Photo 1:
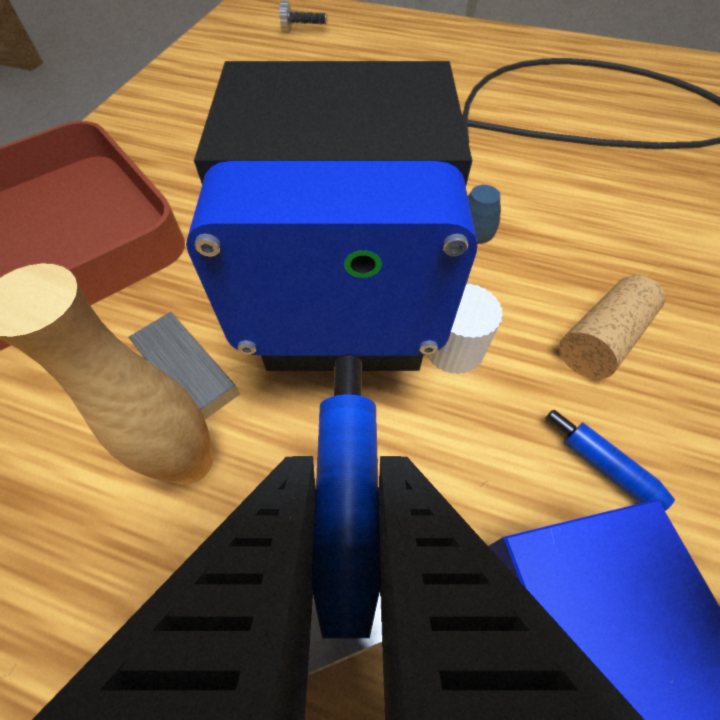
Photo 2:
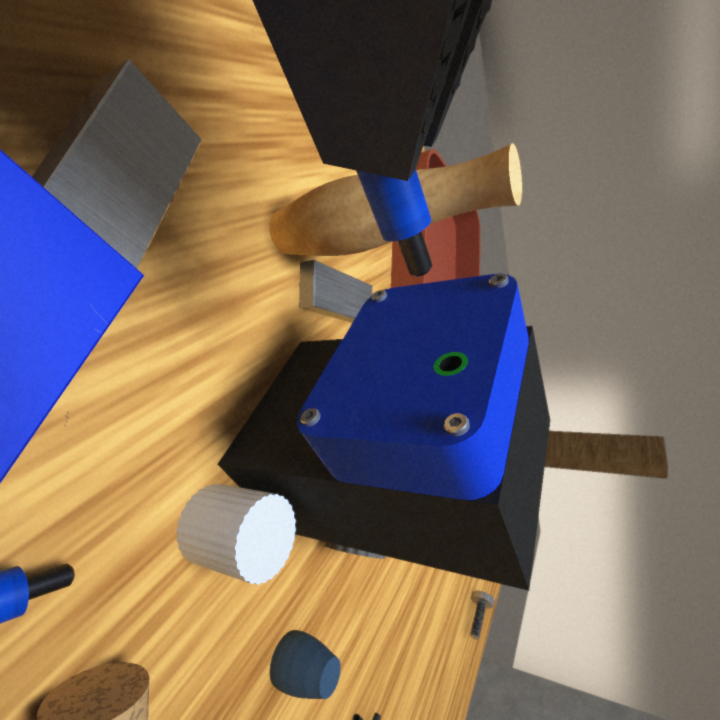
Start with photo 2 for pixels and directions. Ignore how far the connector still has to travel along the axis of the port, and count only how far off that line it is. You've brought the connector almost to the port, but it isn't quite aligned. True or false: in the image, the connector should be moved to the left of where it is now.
True
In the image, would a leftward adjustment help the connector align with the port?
Yes
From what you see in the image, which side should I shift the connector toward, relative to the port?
The left
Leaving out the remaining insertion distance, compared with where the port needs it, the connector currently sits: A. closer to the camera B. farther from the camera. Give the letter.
B
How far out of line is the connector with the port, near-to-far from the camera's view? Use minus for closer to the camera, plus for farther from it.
+3.2 mm
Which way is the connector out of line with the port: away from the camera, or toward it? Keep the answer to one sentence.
It is out of line away from the camera.
